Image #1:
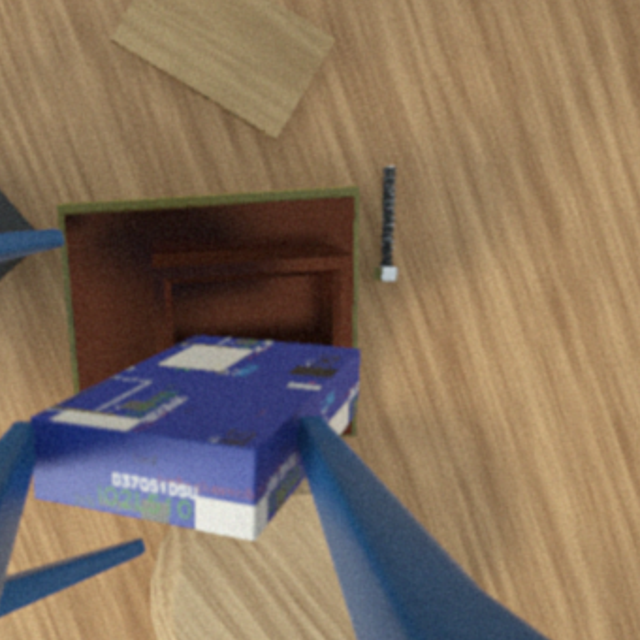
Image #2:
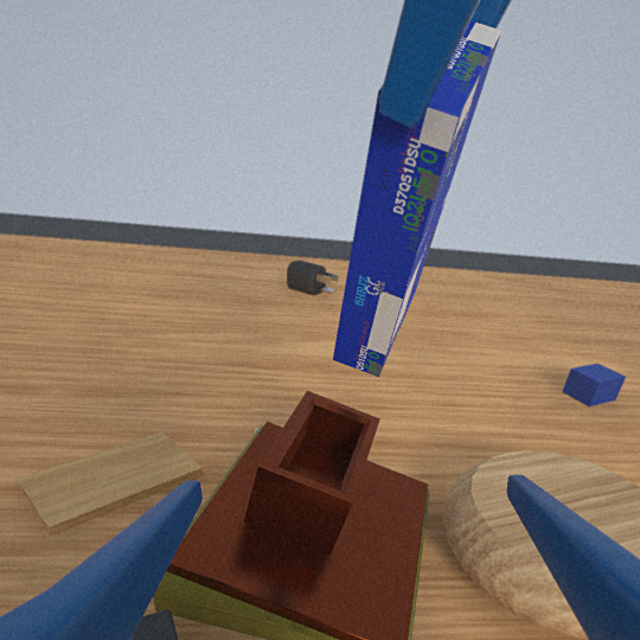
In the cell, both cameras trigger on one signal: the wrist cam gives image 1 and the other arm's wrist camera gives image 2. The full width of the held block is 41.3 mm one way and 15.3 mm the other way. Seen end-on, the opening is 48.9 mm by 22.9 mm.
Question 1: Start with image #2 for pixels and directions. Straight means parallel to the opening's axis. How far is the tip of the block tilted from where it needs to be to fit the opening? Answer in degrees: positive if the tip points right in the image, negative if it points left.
+4.1°

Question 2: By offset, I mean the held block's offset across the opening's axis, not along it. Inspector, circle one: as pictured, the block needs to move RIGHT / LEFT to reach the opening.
Left

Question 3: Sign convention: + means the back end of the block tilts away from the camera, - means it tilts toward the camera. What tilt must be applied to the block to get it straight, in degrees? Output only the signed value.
+24.8

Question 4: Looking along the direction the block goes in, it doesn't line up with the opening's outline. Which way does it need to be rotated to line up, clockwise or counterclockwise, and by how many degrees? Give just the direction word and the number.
counterclockwise 2.1

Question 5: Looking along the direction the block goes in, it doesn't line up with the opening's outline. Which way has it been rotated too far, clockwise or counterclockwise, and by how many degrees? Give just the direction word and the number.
clockwise 2.1
